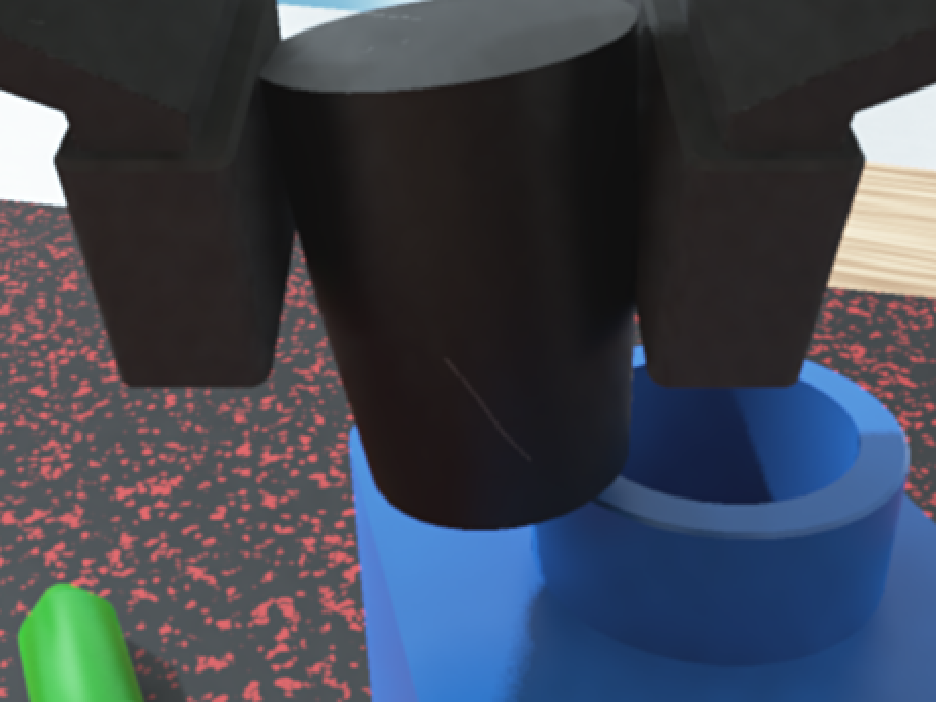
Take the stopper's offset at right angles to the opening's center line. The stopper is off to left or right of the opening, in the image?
Left
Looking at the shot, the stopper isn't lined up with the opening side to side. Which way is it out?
Left
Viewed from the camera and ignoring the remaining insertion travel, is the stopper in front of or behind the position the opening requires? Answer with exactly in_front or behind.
in_front
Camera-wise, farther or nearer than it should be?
Nearer
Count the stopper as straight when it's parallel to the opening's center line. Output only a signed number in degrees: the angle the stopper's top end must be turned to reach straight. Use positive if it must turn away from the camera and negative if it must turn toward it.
2
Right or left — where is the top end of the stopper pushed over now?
It is pushed over to the left.
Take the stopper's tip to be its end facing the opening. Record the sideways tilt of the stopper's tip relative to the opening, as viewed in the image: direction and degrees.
Right, 5°
